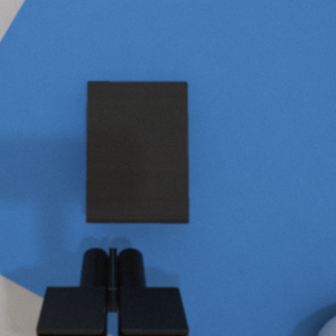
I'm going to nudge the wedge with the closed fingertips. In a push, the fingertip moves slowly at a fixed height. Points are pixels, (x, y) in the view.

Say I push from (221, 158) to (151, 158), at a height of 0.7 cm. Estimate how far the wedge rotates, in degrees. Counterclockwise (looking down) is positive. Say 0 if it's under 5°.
0
